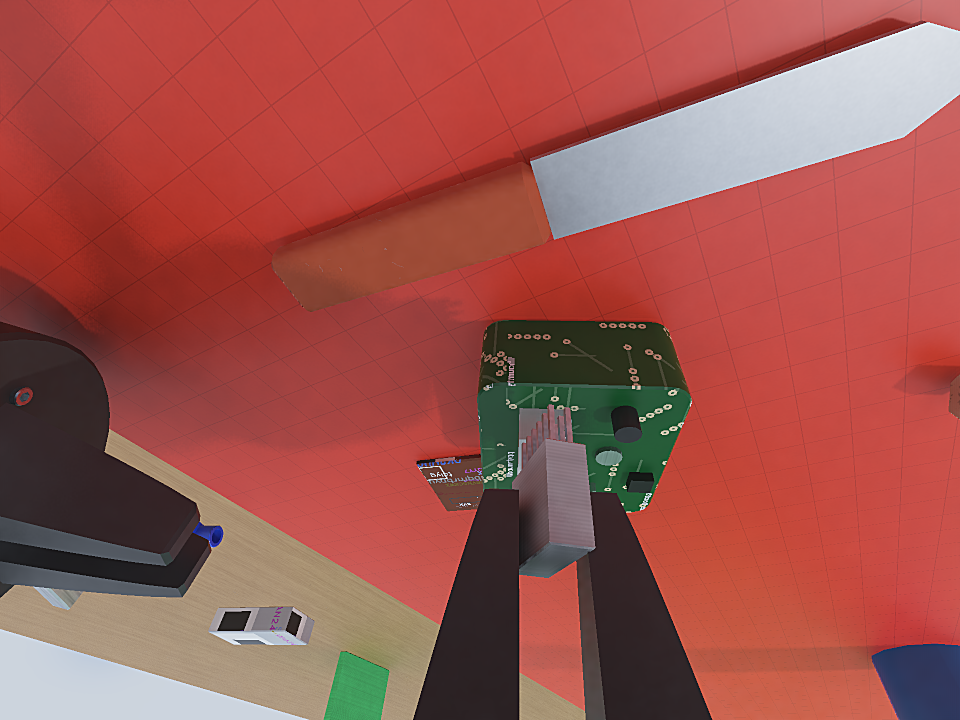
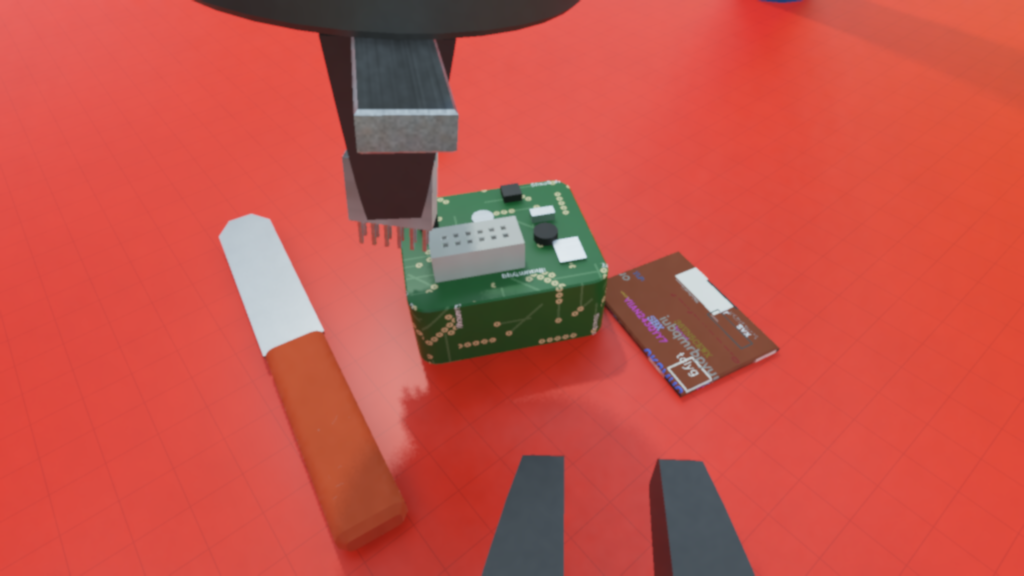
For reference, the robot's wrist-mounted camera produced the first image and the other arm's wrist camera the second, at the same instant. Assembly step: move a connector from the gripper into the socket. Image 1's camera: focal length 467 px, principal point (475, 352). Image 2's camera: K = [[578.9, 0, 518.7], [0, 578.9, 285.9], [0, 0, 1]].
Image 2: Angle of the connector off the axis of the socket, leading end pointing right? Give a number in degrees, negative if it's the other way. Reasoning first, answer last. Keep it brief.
Leading end at (394, 242)
10 mm back along its center line: (393, 213)
If it were straight, that would be at (388, 214)
The difference has a component of 5.3 px right
At about 3.81 px/mm, that's 5.3 / 3.81 = 1.4 mm
Its rear end leans asin(1.4 / 10) = 8° that way, so its leading end points left
Final answer: -8
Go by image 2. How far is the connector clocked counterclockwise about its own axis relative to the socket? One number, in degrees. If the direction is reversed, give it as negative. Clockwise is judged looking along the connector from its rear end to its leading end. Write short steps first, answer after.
Across its leading end, its midline runs from (361, 238) to (427, 246)
Matched to the socket, that would run from (360, 244) to (428, 240)
So it's rolled about 16° clockwise
Final answer: -16
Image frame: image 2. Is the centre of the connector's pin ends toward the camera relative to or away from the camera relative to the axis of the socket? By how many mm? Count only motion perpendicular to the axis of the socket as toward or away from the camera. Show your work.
Image 2: leading end at (394, 242), socket at (474, 236)
Image 1: leading end at (544, 427), socket at (542, 471)
Let g be the gap along the axis, d the offset away from image 2's camera, and s the offset to the right in image 2
s ≈ -22.5 mm
In image 2 it looks 0.4 mm out along the axis: 0.76 g + 0.64 d + 0.06 s = 0.4
In image 1 it looks 0.5 mm across the axis (right is positive): 1.0 d - 0.08 s = 0.5
Solving: g = 3.4 mm, d = -1.3 mm
Final answer: 1.3 mm toward
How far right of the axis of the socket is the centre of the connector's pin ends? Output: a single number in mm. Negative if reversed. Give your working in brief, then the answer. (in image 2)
Leading end at (394, 242), socket at (474, 236)
Gap along the axis ≈ 3.2 mm
Pushed straight in, it lands at (396, 251)
Its miss has a component of 79.3 px left
Scale that way ≈ 3.52 px/mm
Offset = 79.3 / 3.52 = 22.5 mm
Final answer: -22.5
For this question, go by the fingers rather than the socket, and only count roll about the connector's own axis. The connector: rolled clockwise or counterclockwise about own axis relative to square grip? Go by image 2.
clockwise
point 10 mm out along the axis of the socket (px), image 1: (544, 507)
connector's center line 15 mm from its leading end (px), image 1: (546, 493)
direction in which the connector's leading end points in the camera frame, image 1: [0.06, -0.78, 0.62]
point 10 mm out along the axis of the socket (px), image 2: (471, 208)
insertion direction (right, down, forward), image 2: [0.02, 0.70, 0.71]
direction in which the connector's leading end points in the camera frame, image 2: [-0.11, 0.73, 0.68]
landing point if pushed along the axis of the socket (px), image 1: (543, 415)
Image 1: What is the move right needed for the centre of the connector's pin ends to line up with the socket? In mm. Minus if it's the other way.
-0.6
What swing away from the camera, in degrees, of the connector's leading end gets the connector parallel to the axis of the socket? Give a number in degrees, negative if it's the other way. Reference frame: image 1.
8
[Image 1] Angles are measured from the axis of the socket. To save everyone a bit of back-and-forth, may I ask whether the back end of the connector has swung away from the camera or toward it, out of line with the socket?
Away
